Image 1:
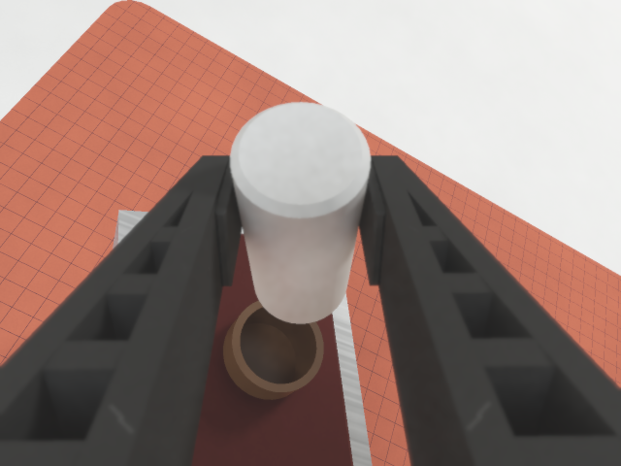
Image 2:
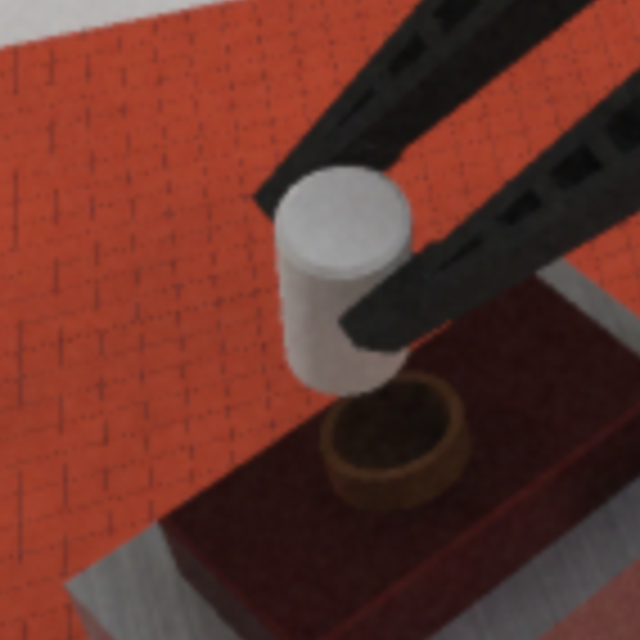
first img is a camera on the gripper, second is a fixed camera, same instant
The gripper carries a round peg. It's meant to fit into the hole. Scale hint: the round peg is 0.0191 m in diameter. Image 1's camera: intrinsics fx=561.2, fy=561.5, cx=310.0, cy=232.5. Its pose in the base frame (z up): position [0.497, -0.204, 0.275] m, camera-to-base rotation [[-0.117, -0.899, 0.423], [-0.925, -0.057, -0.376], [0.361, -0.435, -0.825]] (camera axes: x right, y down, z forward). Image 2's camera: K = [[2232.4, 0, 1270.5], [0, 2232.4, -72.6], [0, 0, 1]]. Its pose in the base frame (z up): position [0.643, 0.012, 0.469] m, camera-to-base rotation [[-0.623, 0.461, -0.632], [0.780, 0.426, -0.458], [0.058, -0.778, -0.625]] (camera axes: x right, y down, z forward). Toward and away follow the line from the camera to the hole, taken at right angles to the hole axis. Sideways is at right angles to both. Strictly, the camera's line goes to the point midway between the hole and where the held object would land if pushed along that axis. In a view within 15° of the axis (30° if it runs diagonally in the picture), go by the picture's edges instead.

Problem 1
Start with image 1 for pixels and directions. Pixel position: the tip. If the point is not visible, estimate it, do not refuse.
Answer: (300, 281)
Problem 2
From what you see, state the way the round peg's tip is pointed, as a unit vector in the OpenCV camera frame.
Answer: [-0.01, 0.46, 0.89]
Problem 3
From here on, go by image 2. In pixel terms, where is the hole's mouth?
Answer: (391, 424)
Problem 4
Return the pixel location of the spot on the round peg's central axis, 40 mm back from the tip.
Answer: (344, 233)
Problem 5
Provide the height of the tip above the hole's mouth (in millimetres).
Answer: 29 mm
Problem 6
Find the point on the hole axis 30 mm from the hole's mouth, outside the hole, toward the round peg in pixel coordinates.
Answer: (357, 309)
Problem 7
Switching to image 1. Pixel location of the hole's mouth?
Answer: (279, 343)
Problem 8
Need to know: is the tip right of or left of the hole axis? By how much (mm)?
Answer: Left, 5 mm
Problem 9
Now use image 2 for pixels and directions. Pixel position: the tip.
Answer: (348, 344)
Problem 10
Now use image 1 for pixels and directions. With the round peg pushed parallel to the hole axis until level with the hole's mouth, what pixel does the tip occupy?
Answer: (260, 323)
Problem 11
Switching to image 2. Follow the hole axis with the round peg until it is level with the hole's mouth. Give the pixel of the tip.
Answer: (381, 455)
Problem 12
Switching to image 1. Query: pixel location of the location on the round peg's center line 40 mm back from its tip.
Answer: (300, 172)
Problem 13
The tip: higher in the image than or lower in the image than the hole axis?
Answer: Higher
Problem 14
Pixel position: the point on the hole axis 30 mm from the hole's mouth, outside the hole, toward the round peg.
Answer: (325, 302)
